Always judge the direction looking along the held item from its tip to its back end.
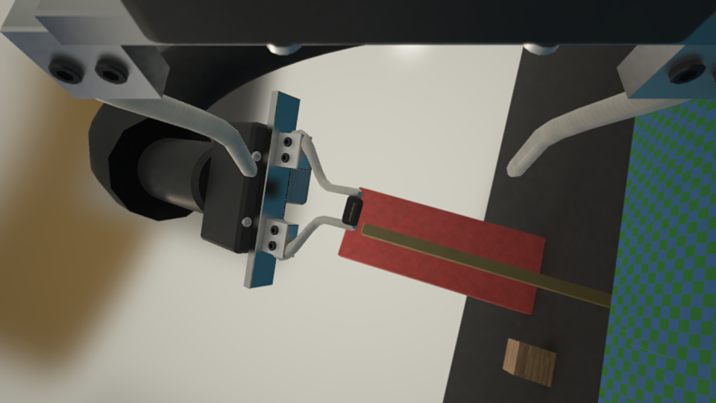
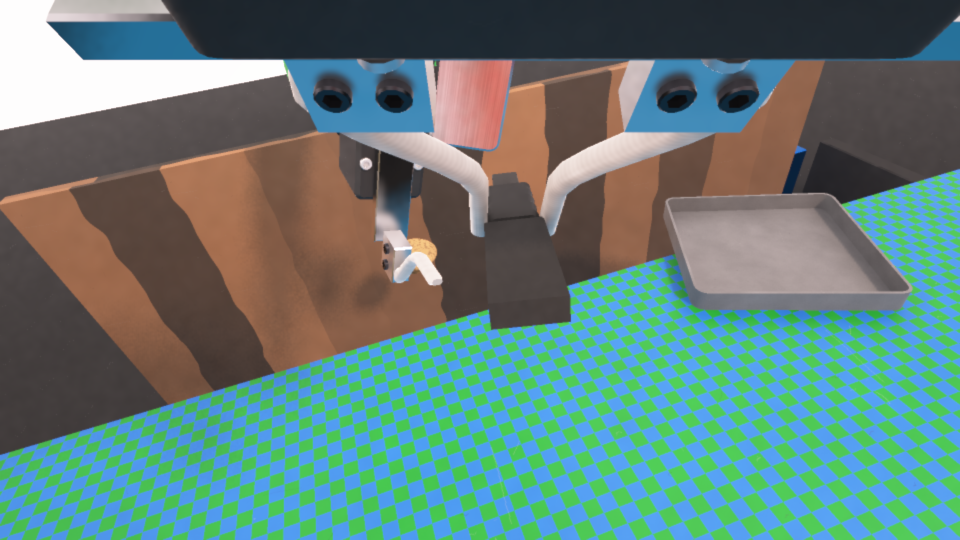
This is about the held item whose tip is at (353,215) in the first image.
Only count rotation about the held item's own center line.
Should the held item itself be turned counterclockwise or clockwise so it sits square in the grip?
Counterclockwise
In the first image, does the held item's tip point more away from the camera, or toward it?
Toward
